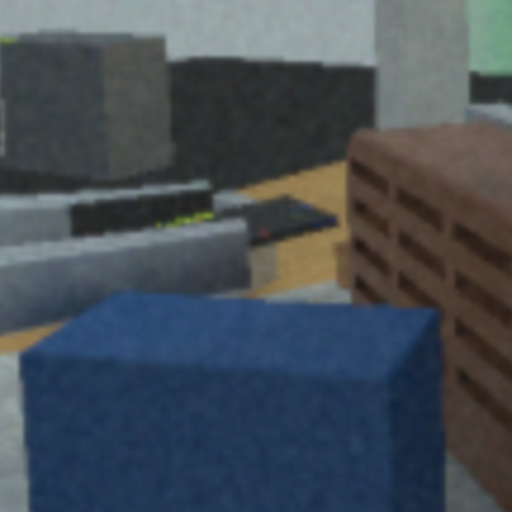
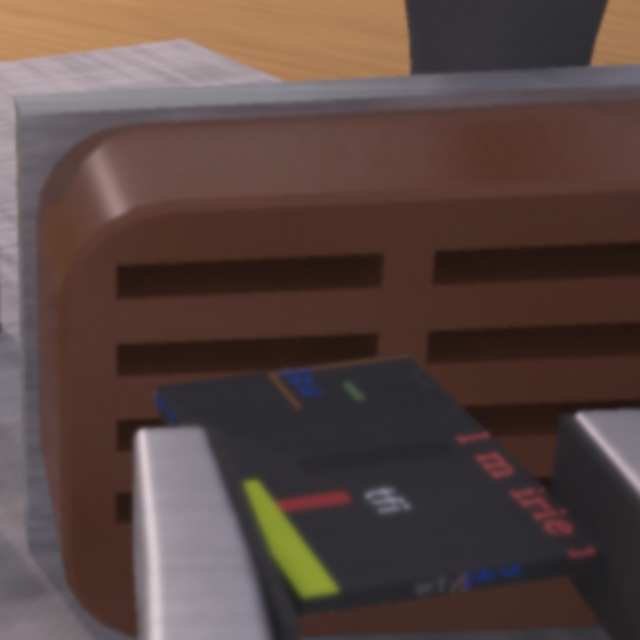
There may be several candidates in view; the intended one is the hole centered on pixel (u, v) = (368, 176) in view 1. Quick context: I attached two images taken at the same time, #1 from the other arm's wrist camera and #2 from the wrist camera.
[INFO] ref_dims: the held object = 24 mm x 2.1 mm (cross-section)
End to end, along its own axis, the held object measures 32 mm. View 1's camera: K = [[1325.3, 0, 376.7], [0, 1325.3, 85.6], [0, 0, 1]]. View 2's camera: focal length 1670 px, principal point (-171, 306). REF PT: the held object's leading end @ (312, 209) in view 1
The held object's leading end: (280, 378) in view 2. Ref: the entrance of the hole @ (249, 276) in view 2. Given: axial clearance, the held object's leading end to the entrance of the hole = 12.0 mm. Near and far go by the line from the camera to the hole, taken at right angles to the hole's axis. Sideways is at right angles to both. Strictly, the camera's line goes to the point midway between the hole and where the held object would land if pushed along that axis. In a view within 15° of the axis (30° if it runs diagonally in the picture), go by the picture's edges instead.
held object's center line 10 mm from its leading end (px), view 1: (266, 221)
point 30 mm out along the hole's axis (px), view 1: (220, 190)
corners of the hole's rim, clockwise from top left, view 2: (116, 265), (384, 253), (382, 287), (116, 299)
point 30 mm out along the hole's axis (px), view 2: (323, 409)
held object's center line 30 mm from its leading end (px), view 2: (441, 568)
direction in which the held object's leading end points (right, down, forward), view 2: [-0.17, -0.44, 0.88]
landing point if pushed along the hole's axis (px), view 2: (253, 328)
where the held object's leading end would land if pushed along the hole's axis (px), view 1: (370, 203)
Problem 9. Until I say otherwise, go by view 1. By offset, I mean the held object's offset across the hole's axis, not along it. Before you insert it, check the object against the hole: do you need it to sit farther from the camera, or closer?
Closer
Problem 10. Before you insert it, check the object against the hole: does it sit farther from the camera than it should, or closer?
Farther
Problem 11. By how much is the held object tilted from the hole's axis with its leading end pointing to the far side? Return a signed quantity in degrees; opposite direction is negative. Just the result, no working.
10
